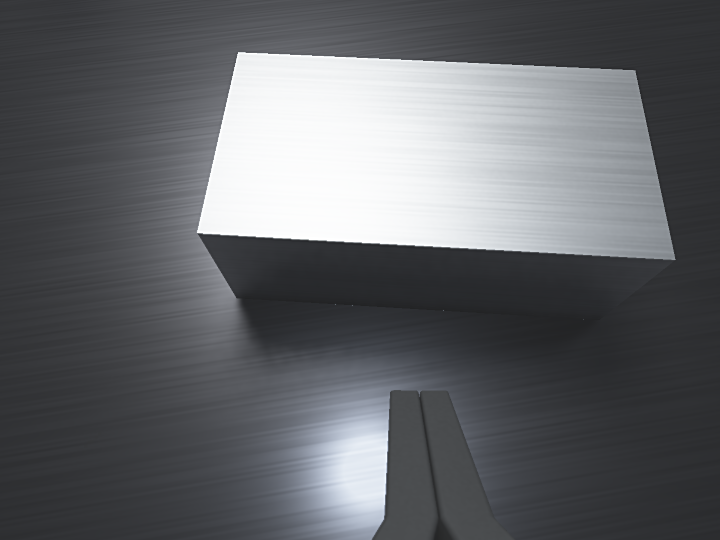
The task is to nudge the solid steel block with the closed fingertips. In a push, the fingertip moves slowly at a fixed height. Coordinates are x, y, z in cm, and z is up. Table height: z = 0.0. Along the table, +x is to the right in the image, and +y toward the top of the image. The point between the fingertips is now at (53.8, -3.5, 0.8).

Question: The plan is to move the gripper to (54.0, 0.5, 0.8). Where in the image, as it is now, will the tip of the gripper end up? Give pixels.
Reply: (417, 248)

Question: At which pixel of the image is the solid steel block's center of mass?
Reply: (424, 190)

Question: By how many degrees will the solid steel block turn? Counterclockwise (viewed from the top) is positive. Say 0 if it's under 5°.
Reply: 0

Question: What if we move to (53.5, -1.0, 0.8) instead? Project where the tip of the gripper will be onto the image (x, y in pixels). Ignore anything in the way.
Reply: (394, 312)
